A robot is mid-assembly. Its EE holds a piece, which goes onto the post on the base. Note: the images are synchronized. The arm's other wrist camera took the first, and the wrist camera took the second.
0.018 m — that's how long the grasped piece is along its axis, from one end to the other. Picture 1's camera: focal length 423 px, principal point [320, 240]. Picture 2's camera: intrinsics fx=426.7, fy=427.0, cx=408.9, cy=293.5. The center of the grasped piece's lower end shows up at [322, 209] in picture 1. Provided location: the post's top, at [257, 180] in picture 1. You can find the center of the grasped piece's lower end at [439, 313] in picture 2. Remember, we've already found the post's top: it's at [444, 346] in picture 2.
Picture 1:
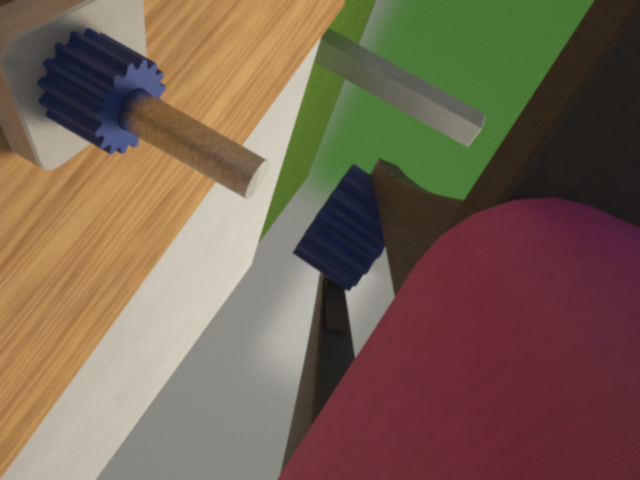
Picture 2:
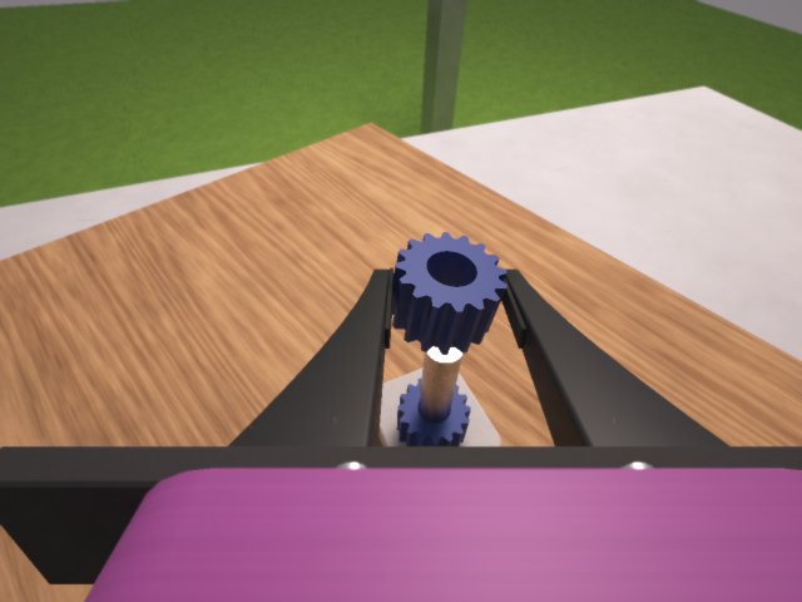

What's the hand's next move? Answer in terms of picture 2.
Swing the piece's tail end 5 degrees left, pivoting on its leading end. Shift the piece 3.1 mm right and 4.0 mm to the far side. Then slide it straight on.
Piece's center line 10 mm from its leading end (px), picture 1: [353, 229]
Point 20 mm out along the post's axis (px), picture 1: [318, 214]
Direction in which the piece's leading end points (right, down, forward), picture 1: [-0.83, -0.56, 0.00]
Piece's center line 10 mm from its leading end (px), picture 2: [446, 289]
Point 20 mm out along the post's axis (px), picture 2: [451, 306]
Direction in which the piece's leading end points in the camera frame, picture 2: [-0.13, 0.68, 0.73]
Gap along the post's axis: 20.7 mm
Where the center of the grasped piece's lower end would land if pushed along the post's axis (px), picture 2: [433, 354]
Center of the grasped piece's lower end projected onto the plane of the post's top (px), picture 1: [257, 171]
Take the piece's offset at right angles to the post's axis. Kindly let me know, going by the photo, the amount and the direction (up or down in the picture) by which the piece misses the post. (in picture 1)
Up, 2.0 mm
